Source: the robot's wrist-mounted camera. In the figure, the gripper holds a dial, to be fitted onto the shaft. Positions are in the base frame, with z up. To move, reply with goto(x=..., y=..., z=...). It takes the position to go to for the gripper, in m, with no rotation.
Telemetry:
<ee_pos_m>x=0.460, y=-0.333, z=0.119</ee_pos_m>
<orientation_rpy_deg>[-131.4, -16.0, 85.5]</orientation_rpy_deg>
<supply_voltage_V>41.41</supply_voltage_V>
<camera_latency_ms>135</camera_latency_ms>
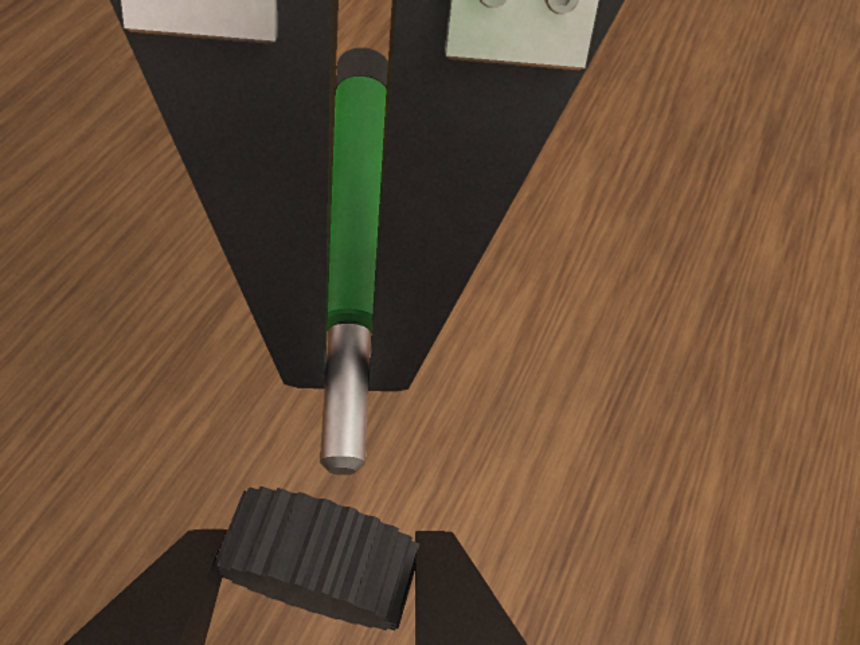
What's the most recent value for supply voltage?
41.41 V

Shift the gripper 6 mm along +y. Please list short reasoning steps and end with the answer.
Now at x=0.460, y=-0.333, z=0.119
Move by x=0.000, y=0.006, z=0.000
x: 0.460 + 0.000 = 0.460
y: -0.333 + 0.006 = -0.327
z: 0.119 + 0.000 = 0.119
Answer: goto(x=0.460, y=-0.327, z=0.119)
